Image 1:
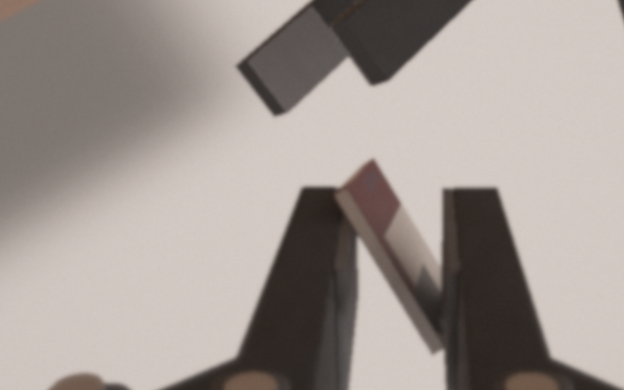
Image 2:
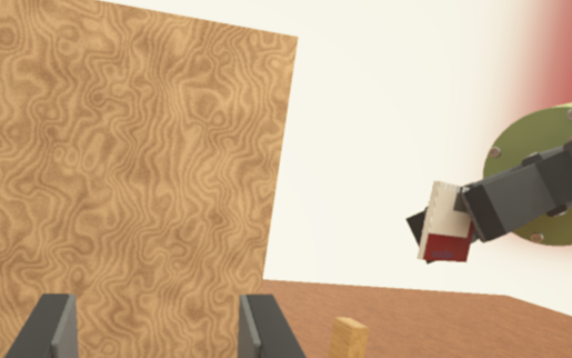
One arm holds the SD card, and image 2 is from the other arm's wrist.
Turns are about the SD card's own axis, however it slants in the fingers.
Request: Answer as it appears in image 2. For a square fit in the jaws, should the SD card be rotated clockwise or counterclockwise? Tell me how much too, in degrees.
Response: Counterclockwise, 31°
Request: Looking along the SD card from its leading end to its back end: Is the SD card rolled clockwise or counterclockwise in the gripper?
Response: Clockwise
